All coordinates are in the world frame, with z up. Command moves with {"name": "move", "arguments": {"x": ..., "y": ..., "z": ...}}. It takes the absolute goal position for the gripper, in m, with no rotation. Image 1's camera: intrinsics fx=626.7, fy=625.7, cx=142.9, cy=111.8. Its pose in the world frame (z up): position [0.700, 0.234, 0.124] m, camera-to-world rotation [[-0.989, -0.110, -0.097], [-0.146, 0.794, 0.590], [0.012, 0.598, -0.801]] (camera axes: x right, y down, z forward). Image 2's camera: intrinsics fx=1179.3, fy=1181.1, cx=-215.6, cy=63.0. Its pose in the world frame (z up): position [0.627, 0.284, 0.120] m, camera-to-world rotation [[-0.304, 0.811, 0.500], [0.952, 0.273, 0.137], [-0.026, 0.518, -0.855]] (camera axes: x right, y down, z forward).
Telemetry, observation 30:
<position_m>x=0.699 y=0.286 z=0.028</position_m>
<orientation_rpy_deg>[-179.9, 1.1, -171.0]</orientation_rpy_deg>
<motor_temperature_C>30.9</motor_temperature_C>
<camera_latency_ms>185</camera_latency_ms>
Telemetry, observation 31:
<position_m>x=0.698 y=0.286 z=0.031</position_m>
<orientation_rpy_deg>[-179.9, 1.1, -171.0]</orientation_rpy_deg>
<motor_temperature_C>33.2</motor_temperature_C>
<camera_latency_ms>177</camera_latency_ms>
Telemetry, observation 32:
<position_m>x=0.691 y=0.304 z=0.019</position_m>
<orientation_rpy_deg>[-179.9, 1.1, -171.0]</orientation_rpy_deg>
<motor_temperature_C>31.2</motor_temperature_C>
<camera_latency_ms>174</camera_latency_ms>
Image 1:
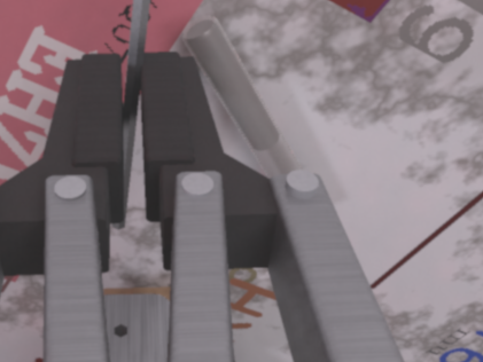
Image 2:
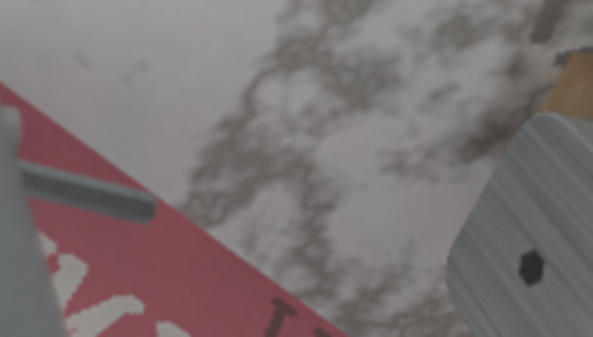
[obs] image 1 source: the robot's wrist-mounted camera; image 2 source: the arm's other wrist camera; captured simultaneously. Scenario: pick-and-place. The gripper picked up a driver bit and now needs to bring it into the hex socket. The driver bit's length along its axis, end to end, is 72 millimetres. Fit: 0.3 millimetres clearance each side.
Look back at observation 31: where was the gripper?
x=0.698 y=0.286 z=0.031

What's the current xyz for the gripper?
x=0.691 y=0.304 z=0.019

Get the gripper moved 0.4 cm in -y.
{"name": "move", "arguments": {"x": 0.691, "y": 0.300, "z": 0.019}}
